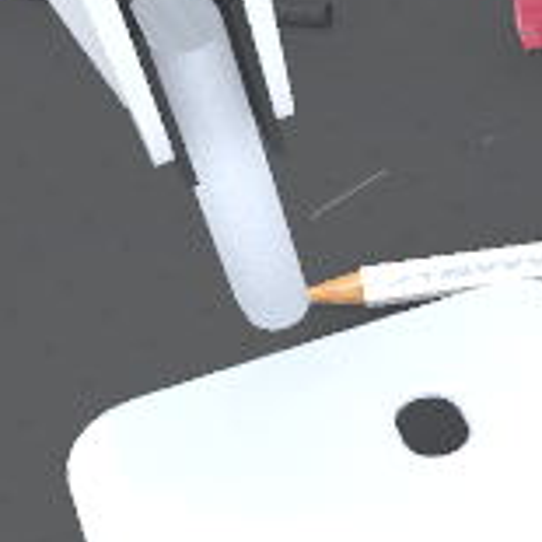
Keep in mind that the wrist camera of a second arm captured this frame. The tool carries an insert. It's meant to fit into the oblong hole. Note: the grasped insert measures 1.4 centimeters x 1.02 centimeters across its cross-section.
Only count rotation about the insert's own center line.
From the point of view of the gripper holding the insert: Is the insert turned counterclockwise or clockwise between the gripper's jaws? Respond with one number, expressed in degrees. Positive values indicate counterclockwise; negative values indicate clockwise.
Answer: 7
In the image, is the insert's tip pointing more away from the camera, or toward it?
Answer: away
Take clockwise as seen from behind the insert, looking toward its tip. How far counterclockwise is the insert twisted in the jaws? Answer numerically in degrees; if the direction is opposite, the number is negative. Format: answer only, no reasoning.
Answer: 7
